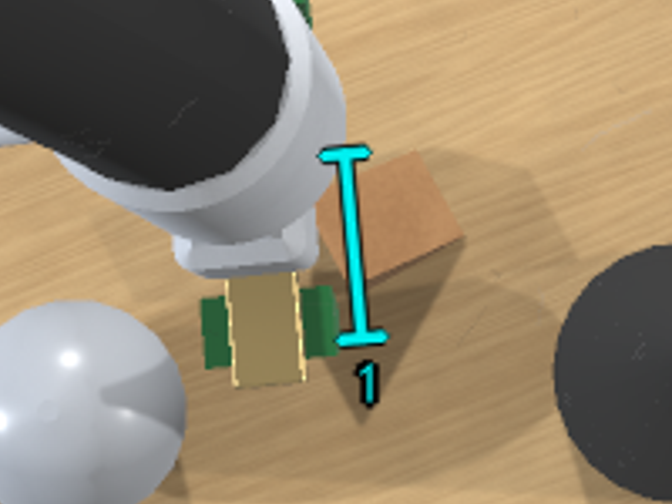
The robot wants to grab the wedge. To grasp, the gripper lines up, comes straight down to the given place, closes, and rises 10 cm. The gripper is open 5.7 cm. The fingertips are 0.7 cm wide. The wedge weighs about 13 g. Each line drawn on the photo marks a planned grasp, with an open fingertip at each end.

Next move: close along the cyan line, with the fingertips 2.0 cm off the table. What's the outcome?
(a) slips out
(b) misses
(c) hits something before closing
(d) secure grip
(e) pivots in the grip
d
